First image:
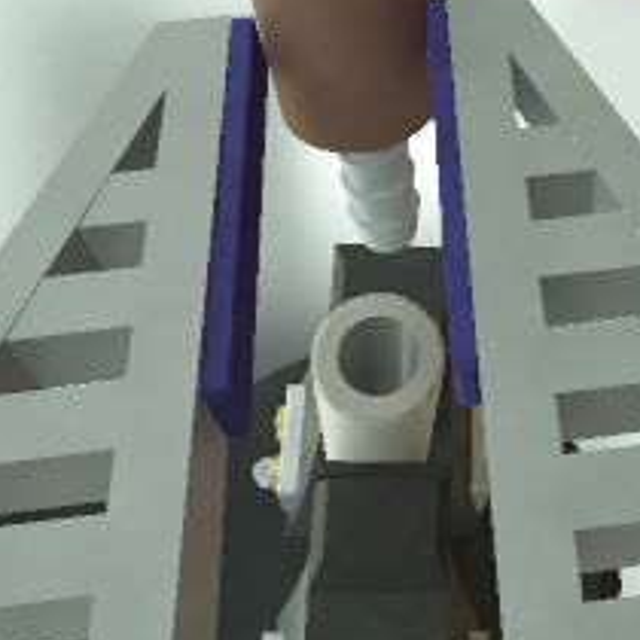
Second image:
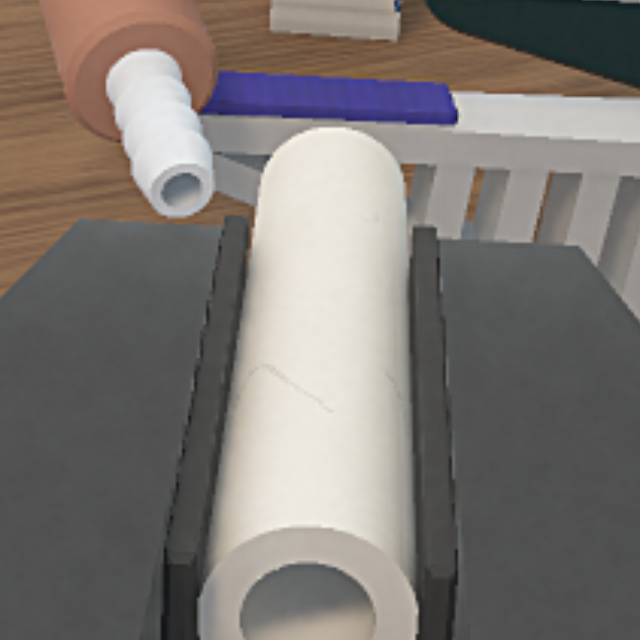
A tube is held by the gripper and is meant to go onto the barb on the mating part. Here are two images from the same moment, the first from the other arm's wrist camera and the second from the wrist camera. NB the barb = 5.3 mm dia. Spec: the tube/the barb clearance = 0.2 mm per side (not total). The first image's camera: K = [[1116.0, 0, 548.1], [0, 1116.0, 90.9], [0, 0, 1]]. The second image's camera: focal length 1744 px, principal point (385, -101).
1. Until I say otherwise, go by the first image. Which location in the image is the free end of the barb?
(389, 231)
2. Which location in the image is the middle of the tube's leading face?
(378, 355)
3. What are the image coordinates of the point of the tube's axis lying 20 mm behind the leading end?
(377, 424)
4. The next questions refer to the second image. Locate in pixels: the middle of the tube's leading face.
(332, 191)
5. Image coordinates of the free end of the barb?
(181, 190)
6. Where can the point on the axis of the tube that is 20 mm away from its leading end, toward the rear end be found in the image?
(322, 364)
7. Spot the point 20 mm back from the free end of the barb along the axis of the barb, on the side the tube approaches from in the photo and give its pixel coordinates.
(258, 407)
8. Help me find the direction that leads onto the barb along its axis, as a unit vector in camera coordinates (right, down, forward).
[-0.30, -0.44, 0.85]
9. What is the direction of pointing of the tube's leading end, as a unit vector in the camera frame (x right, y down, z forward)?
[0.00, -0.29, 0.96]
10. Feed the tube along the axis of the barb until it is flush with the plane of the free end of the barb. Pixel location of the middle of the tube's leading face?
(322, 169)
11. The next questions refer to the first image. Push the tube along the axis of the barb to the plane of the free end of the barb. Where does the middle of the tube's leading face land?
(373, 334)
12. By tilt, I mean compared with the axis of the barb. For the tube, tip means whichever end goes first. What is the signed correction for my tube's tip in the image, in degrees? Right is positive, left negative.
-4°
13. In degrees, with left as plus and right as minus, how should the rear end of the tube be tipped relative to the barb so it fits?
-4°
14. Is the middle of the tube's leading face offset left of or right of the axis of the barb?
left
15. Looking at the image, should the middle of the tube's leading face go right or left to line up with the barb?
right
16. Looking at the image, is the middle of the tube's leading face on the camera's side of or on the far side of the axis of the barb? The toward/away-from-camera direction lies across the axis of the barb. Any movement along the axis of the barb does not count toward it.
camera's side
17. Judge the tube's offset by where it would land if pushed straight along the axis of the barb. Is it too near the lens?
Yes
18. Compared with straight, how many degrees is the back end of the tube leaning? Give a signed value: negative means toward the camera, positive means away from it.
+20°
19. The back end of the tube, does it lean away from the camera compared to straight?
Yes
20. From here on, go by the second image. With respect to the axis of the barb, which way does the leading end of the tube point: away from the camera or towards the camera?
away
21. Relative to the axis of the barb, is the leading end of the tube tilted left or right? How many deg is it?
13 degrees right
